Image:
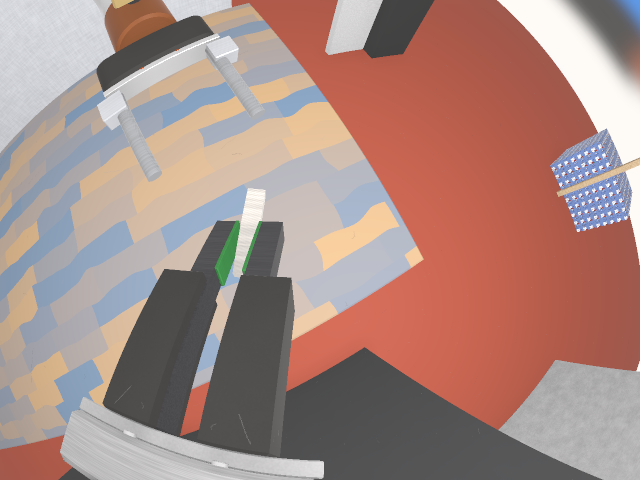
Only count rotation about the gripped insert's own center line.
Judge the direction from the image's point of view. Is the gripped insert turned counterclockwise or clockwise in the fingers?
clockwise
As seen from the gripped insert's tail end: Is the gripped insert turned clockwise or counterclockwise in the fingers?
clockwise
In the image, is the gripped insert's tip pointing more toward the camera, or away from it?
away
